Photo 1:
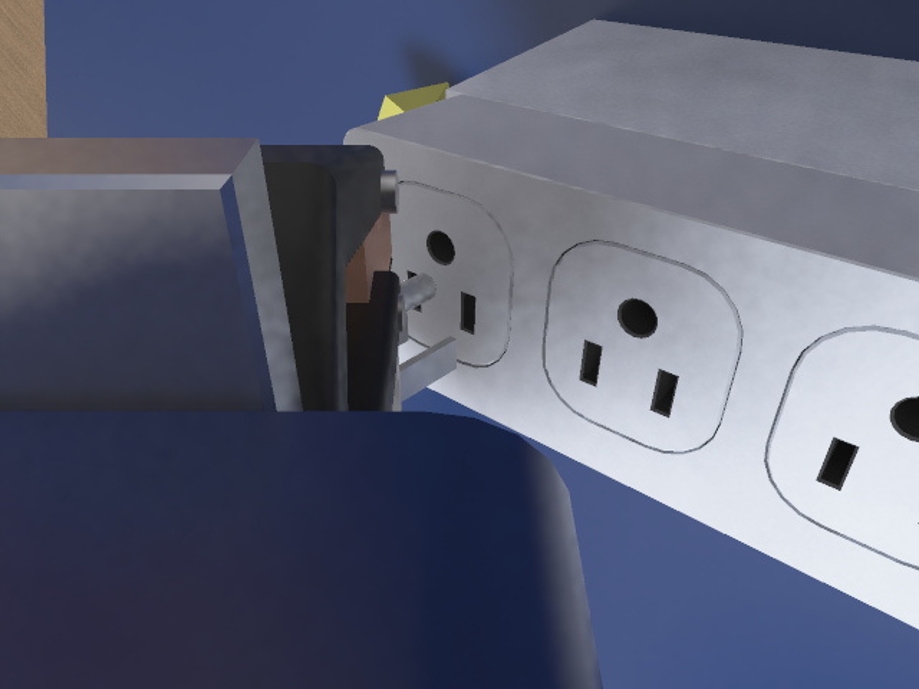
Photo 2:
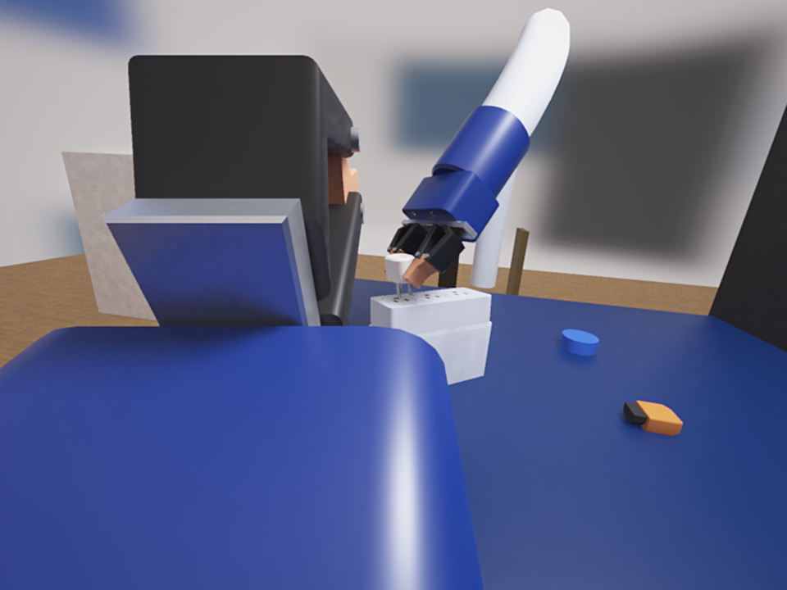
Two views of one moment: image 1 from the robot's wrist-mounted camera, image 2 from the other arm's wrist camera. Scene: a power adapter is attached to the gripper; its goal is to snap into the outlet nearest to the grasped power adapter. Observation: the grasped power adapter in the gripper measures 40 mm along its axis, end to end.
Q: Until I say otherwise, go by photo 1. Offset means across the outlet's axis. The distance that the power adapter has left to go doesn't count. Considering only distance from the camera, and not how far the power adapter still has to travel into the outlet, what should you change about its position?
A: Move it closer to the camera
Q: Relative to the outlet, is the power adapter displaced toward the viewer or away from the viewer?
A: Away from the viewer
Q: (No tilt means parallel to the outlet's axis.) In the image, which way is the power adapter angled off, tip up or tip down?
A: Tip down
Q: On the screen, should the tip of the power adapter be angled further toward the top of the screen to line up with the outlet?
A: Yes
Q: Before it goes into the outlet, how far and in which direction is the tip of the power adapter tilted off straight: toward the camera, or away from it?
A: 6° toward the camera
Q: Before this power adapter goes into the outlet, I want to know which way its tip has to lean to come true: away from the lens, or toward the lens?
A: Away from the lens
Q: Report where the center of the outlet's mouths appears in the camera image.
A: (440, 277)
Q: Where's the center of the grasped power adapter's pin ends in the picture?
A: (429, 313)
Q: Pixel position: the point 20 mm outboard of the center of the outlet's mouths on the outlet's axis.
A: (362, 323)
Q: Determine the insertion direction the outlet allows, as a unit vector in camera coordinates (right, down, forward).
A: [0.61, -0.43, 0.66]
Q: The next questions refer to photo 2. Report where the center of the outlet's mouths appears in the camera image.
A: (398, 299)
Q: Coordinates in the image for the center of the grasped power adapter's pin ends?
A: (402, 295)
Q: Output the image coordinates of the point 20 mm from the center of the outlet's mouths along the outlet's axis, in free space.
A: (399, 280)
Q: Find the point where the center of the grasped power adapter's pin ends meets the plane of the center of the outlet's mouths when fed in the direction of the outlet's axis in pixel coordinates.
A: (402, 300)
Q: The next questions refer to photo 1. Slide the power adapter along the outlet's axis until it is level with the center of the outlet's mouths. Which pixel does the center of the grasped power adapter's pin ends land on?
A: (447, 302)
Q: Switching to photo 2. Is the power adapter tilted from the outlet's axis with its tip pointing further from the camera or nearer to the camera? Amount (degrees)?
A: further, 4°
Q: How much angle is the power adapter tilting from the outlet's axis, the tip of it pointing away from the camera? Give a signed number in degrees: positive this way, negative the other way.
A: 4
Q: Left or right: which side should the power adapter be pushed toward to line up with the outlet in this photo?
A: left
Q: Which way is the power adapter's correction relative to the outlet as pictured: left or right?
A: Left
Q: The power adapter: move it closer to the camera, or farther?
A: Farther
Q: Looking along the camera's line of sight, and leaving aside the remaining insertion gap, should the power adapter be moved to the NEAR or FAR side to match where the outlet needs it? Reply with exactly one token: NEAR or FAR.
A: FAR
